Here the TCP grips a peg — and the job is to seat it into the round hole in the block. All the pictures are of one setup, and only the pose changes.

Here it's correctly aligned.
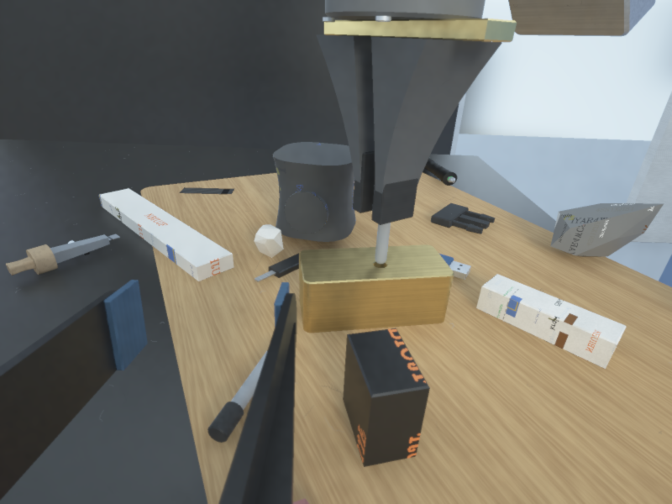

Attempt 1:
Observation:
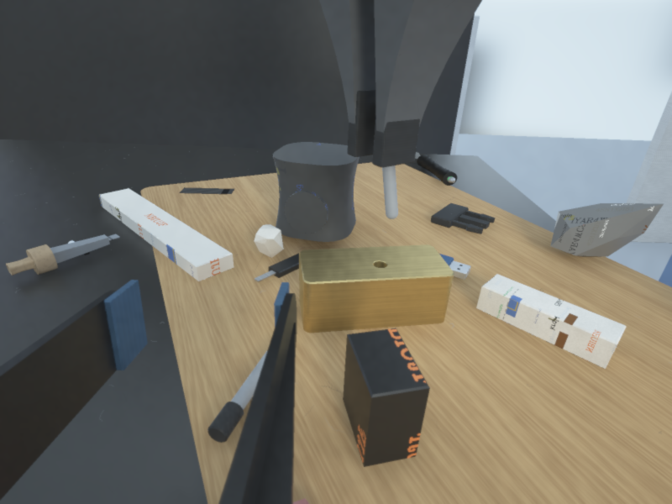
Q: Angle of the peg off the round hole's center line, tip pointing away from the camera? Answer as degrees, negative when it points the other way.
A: -11
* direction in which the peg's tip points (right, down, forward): [0.11, 0.95, 0.28]

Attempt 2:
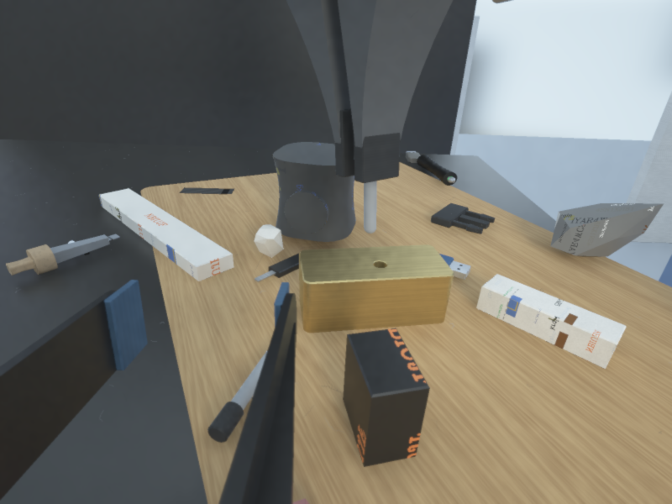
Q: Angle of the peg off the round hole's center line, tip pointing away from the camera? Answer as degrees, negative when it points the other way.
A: -5
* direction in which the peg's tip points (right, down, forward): [0.03, 0.92, 0.39]

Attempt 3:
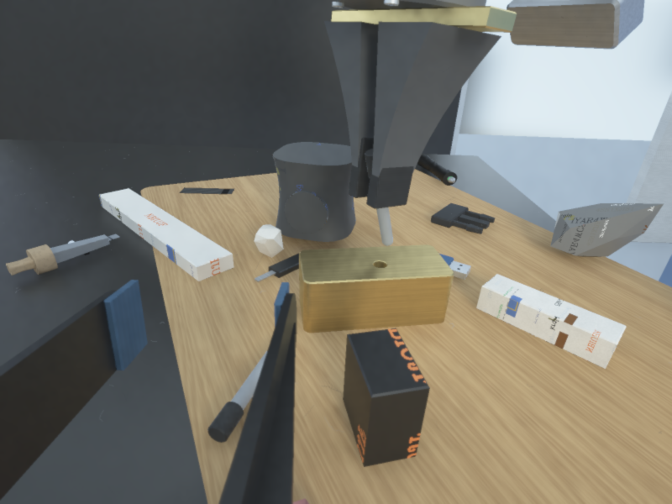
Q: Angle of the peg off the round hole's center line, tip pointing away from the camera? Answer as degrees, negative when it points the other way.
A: +9
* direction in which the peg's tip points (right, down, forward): [0.20, 0.80, 0.57]

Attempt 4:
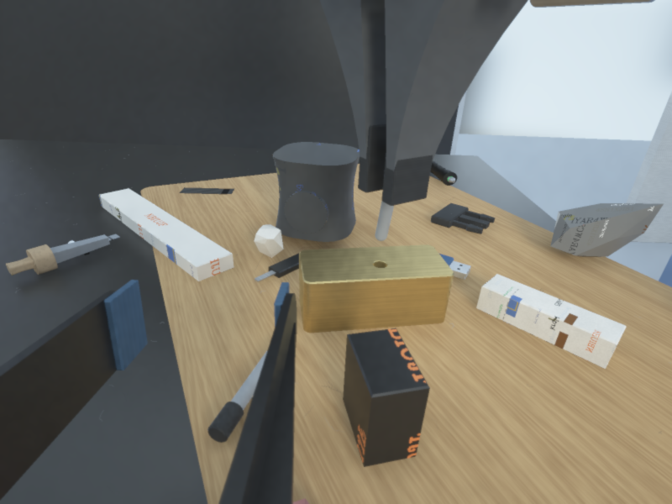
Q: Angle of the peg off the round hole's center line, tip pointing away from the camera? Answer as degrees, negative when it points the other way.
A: +11
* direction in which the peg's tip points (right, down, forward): [-0.10, 0.77, 0.64]

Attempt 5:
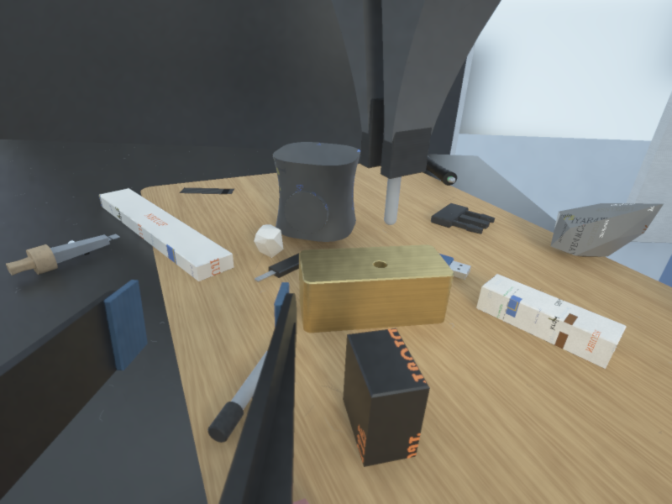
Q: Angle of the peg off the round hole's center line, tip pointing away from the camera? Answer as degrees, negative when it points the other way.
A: +2
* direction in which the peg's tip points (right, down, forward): [-0.02, 0.86, 0.51]
